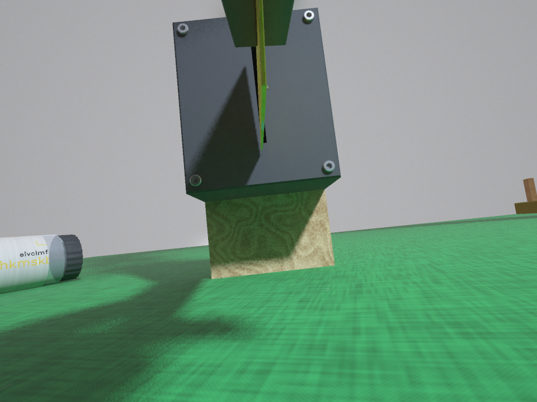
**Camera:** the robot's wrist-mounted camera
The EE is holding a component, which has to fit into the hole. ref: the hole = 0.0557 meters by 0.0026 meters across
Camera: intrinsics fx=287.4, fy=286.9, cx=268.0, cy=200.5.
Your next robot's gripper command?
Tilt the component's tail end 9 deg away from the camera, pivoting on its tip. Turn it 4 deg counterclockwise, as seen from its tail end. Shift the component 5.2 mm away from the camera. Then slide it straight in.
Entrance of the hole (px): (258, 88)
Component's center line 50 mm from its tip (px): (258, 36)
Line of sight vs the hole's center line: 27 deg
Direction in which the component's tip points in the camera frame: [-0.03, -0.04, 1.00]
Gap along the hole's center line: 5.9 mm
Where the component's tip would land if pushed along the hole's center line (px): (259, 98)
